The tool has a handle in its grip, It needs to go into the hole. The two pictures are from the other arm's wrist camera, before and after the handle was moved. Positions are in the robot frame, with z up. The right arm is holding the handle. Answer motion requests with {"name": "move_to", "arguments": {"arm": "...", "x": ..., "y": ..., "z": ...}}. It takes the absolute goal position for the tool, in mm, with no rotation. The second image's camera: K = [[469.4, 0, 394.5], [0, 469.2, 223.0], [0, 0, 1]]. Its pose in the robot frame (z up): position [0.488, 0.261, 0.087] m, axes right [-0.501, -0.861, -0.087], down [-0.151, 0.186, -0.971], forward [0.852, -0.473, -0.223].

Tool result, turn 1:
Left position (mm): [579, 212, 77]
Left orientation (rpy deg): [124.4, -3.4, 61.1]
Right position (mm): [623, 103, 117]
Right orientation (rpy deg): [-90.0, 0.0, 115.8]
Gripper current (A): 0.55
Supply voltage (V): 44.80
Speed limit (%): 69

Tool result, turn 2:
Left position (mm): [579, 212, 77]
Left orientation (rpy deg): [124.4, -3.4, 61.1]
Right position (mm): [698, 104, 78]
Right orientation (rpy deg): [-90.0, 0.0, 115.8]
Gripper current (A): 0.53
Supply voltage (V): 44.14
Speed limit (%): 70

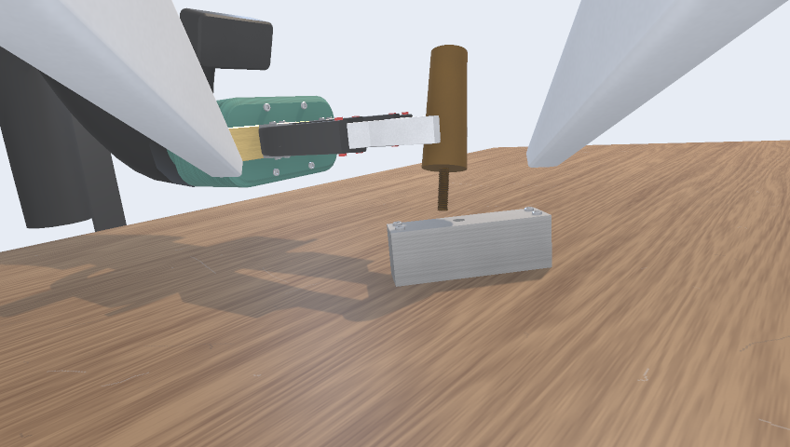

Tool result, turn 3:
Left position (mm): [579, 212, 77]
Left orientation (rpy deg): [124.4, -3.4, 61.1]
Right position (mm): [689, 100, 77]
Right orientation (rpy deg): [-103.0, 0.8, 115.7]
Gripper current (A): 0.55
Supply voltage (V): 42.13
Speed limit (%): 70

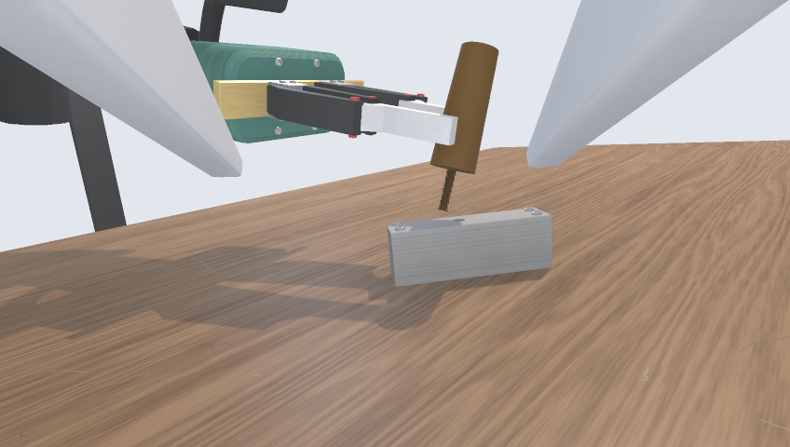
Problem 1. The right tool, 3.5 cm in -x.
{"name": "move_to", "arguments": {"arm": "right", "x": 654, "y": 100, "z": 77}}
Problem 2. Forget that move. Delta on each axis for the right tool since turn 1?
[66, -3, -40]
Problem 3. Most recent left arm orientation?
[124.4, -3.4, 61.1]
